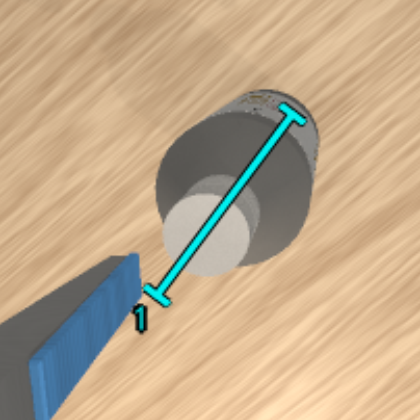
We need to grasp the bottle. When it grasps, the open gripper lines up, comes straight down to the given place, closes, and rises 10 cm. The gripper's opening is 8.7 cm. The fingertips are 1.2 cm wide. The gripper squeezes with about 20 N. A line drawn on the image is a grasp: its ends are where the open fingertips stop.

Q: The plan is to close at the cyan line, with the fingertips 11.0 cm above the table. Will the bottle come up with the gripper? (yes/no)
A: yes
